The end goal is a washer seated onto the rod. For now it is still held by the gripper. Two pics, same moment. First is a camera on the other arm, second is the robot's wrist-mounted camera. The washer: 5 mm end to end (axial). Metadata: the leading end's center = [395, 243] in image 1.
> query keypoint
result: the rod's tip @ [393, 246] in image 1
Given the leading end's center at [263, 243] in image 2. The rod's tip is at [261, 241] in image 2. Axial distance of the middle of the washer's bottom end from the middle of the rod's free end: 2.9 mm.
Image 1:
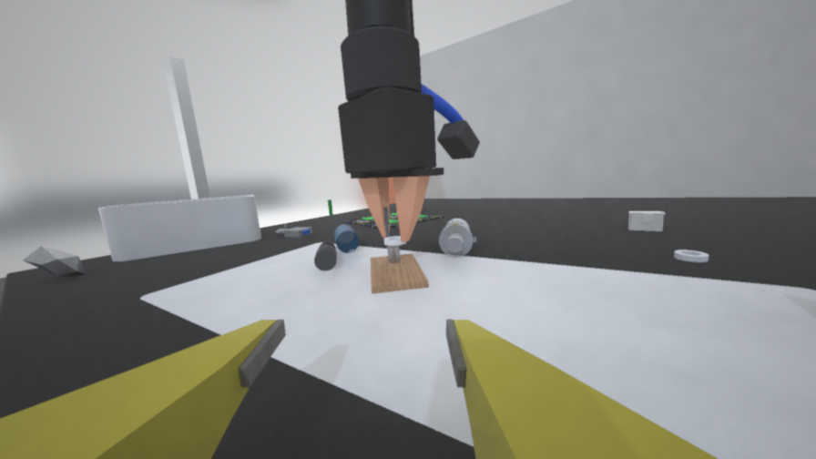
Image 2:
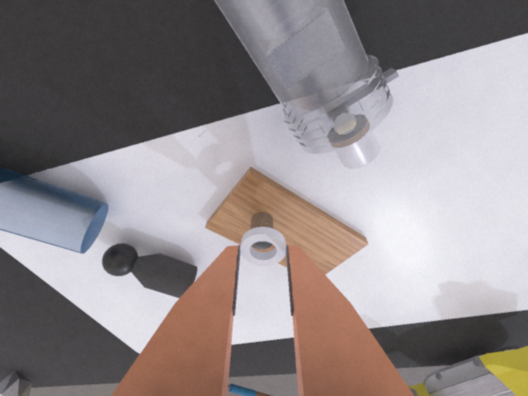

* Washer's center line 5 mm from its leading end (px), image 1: [395, 238]
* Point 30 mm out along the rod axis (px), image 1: [391, 216]
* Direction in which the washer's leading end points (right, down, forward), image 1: [0.05, 0.99, 0.15]
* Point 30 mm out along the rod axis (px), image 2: [259, 295]
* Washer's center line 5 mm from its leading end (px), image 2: [263, 250]
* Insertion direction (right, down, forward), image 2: [0.02, -0.61, 0.79]
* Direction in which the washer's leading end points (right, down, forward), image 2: [0.04, -0.59, 0.81]
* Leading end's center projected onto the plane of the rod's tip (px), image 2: [263, 238]
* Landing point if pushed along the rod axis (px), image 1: [395, 246]
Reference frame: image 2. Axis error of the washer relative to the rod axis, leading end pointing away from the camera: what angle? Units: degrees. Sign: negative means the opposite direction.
2
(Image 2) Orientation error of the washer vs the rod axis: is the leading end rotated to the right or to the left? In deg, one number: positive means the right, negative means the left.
1
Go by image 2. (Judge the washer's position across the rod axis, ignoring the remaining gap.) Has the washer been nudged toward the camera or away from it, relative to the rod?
Toward it
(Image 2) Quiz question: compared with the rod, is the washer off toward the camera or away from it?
Toward it
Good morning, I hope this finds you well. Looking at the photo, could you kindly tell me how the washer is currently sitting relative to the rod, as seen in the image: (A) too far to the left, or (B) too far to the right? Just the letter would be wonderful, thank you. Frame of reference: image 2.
B
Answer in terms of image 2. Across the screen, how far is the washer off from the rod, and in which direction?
1.1 mm to the right
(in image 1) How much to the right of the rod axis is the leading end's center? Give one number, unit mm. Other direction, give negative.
2.2
